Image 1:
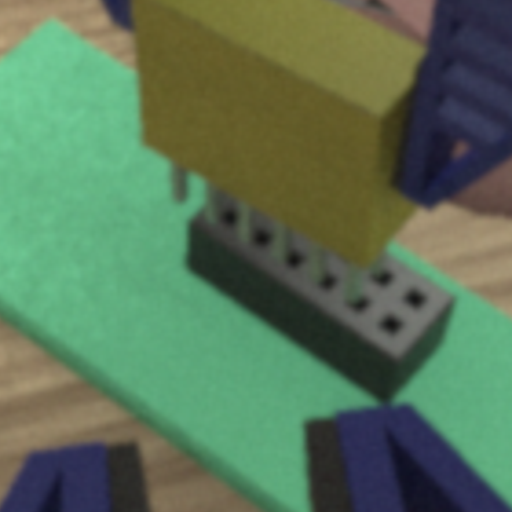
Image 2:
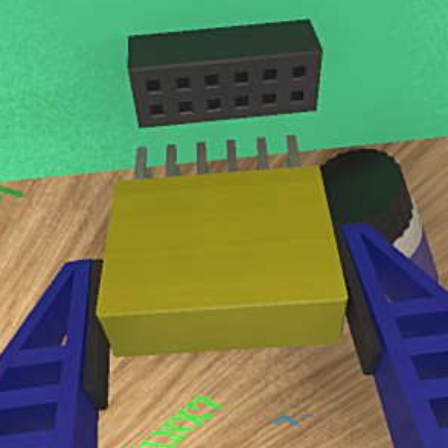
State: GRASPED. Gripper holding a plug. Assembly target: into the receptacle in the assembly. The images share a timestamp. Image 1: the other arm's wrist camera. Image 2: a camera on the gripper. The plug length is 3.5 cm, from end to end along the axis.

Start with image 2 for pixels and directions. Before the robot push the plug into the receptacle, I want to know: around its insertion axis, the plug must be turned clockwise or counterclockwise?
Clockwise

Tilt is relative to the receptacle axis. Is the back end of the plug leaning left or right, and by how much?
Left, 4°

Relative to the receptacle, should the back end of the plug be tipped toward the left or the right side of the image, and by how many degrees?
Toward the right side, 4 degrees

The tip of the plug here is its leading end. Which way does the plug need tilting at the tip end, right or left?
Left

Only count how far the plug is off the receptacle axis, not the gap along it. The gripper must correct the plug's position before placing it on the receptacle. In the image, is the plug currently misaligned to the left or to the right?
To the left

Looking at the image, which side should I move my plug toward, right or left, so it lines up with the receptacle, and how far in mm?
Right, 3.6 mm

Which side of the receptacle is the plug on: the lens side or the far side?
the far side

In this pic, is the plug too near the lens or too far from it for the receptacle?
Too far

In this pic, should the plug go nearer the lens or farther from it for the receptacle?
Nearer
